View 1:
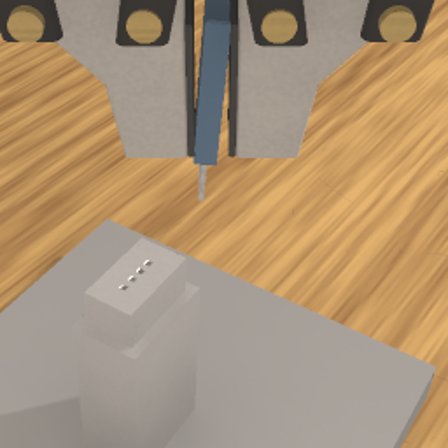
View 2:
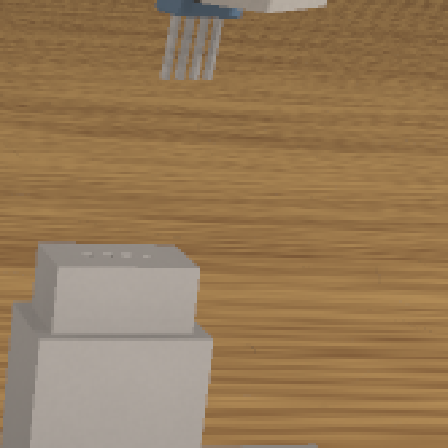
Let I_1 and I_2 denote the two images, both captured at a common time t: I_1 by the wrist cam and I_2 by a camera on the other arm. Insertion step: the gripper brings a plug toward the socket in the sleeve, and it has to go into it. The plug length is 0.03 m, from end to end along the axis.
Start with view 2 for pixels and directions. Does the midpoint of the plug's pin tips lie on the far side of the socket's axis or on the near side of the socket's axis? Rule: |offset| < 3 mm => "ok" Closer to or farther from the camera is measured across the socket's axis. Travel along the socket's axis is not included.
near side
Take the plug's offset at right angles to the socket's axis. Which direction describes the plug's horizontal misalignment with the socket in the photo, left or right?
Right
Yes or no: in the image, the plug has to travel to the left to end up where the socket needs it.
Yes
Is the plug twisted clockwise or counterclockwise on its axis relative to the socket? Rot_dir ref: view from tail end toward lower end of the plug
counterclockwise
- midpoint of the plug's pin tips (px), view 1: x=201, y=185
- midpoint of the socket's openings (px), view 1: x=136, y=274
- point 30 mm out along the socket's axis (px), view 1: x=132, y=139
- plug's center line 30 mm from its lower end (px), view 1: x=218, y=7
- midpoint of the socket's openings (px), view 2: x=118, y=255
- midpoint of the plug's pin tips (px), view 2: x=186, y=79
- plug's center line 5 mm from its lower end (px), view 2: x=194, y=36
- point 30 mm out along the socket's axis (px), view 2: x=142, y=13
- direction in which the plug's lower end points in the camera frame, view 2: [-0.17, 0.96, 0.22]
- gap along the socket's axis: 24.4 mm
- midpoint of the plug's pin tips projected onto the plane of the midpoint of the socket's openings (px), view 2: x=164, y=284
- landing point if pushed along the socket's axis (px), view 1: x=197, y=293
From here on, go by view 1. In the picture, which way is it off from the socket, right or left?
right
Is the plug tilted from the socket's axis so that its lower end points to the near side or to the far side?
near side
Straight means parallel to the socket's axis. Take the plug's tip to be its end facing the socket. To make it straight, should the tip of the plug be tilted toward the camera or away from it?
The tip should be tilted 3° away from the camera.
